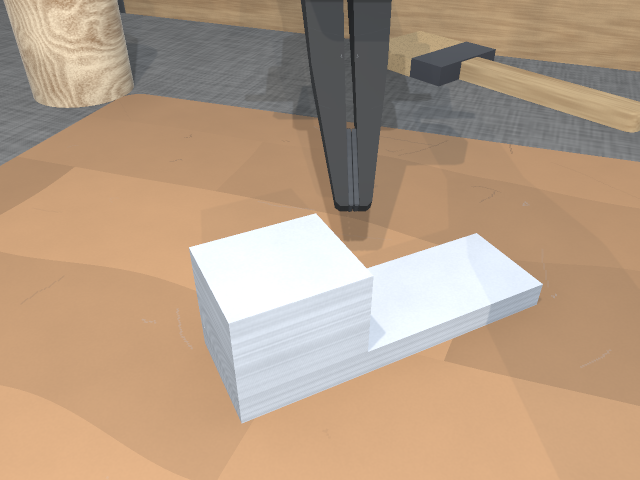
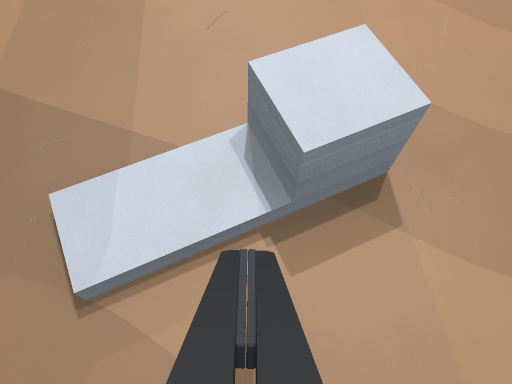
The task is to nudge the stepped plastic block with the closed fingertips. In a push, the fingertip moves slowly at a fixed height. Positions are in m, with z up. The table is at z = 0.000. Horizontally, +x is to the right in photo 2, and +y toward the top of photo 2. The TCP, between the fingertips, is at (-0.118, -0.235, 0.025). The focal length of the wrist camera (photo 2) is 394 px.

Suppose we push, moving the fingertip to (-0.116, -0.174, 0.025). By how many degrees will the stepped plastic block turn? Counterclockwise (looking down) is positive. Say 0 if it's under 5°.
-7

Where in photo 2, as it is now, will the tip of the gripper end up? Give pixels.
(256, 79)

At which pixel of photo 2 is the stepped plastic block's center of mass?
(279, 147)

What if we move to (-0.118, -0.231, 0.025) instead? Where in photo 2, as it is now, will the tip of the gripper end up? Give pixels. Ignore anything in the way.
(247, 247)

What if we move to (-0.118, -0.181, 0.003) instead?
(248, 134)

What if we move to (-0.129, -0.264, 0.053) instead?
(177, 383)

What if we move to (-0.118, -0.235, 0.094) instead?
(252, 45)

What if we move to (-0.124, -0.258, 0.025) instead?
(223, 357)
